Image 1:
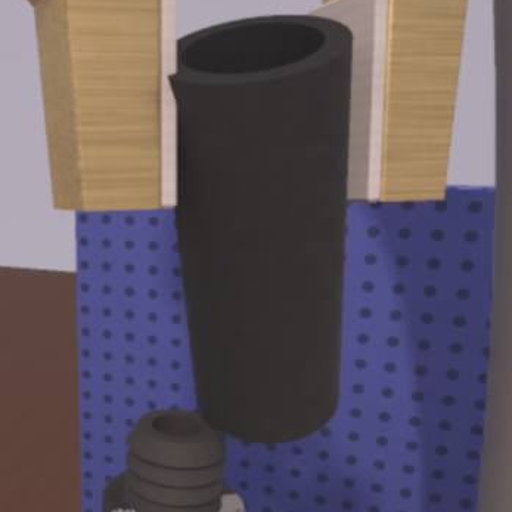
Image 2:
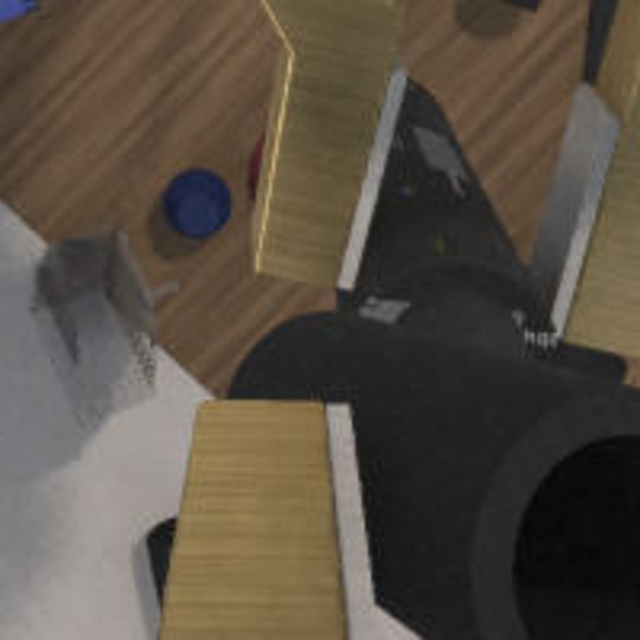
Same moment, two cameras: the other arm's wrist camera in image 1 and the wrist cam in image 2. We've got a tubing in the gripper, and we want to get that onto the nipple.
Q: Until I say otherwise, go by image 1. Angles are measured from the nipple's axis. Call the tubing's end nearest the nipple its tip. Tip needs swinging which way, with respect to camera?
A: Toward the camera.
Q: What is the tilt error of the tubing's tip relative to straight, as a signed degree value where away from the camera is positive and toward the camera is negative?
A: +22°
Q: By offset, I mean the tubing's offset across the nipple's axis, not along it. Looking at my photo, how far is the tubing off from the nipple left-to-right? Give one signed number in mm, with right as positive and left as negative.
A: +13 mm
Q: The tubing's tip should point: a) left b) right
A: a
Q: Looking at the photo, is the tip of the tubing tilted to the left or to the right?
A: To the right.
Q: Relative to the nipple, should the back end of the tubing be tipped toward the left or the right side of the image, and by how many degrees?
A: Toward the right side, 7 degrees
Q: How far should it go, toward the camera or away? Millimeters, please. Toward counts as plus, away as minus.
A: +7 mm
